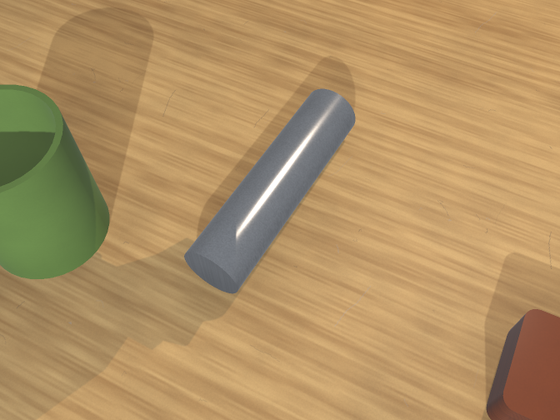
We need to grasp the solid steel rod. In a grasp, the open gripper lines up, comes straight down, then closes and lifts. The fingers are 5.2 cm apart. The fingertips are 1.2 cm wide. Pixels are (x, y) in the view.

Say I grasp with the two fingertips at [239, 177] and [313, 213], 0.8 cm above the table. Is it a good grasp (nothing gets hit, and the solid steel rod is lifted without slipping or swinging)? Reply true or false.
true
